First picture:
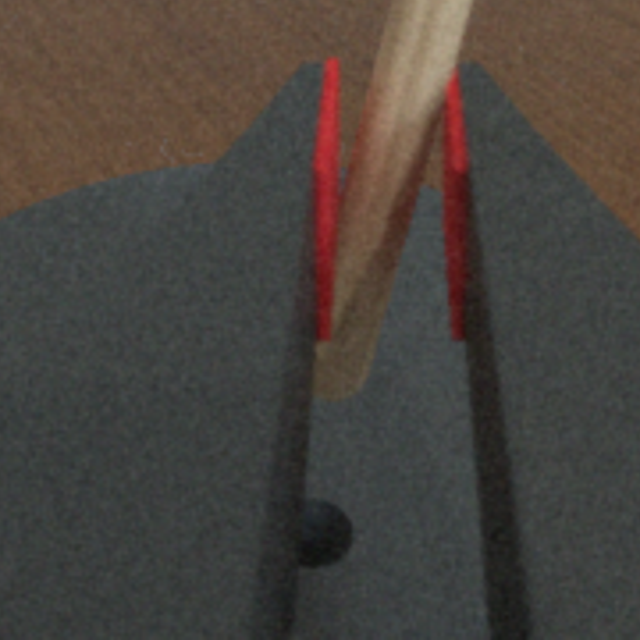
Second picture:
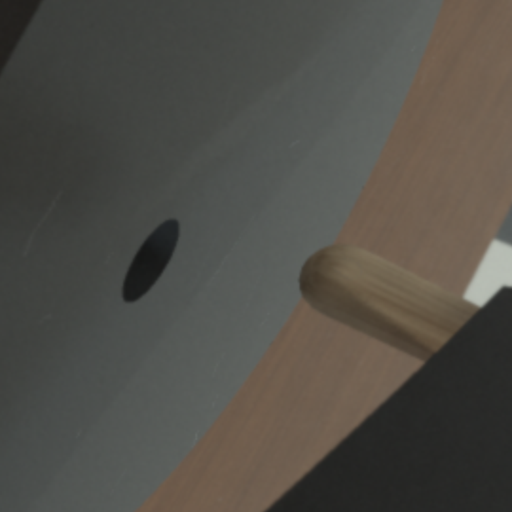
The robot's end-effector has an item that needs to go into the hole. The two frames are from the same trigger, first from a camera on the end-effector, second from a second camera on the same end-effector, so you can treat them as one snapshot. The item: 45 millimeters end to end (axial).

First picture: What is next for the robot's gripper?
Tilt the item's tail end 8.0 degrees to the left, pivoting on its tip. Move the item 6.9 mm toward the viewer. Then slide it straight in.
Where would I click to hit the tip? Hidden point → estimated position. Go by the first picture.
(325, 391)
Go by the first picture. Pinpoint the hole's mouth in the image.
(311, 531)
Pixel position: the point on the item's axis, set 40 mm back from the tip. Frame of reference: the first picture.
(424, 30)
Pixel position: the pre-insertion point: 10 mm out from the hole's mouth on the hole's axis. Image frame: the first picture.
(320, 444)
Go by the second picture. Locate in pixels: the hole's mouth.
(151, 260)
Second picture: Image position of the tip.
(305, 263)
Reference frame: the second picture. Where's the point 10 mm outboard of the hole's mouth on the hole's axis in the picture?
(265, 303)
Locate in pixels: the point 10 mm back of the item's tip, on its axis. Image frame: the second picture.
(404, 310)
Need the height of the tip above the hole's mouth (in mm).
10.3 mm
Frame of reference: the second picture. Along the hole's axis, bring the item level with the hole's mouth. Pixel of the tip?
(195, 221)
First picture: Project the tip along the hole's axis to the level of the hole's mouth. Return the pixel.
(316, 477)
